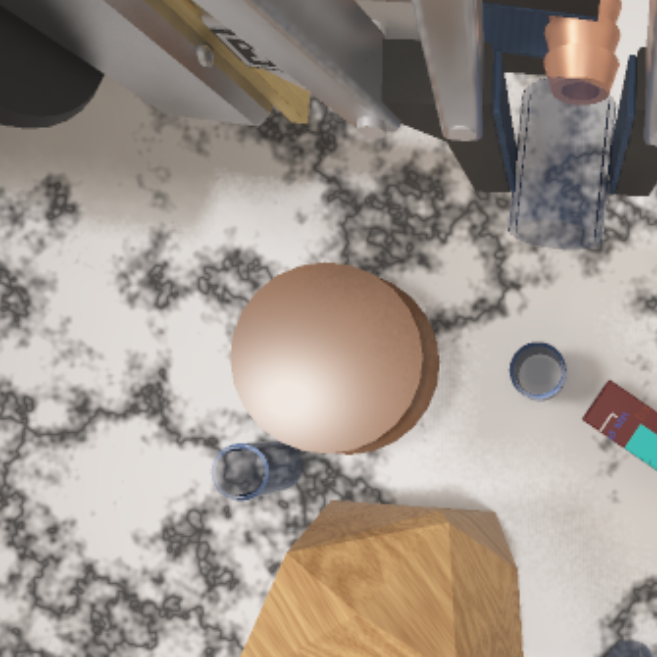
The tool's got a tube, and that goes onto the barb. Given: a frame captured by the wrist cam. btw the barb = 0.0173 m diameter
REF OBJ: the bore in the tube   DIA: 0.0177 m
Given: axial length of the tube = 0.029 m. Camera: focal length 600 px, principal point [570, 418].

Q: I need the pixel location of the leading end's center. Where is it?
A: [569, 103]
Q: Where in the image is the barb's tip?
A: [580, 91]
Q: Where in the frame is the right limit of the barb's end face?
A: [609, 93]
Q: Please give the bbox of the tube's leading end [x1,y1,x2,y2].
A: [522, 76, 616, 126]
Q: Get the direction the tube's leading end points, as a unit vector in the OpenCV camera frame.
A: [0.11, -0.99, -0.01]
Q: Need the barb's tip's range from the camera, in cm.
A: 15.6 cm
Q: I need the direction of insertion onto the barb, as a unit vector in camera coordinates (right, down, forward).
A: [0.04, -1.00, -0.07]
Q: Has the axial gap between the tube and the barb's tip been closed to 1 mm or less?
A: no
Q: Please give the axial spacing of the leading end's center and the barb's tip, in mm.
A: 5
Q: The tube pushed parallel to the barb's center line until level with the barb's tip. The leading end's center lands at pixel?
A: [570, 77]
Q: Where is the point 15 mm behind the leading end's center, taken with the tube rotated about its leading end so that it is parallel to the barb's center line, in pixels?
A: [566, 173]
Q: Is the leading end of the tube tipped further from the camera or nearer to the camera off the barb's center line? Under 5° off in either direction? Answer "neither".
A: neither
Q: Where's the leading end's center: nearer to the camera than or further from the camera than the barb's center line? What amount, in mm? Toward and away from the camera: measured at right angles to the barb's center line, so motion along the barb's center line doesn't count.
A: 6 mm nearer
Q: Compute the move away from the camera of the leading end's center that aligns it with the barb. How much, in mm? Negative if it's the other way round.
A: 6
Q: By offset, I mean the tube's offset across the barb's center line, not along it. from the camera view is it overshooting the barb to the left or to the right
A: to the left
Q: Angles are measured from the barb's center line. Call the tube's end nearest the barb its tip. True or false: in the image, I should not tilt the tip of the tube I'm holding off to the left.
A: False
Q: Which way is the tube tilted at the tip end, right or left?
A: Right
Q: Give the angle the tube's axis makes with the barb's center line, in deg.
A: 5.4
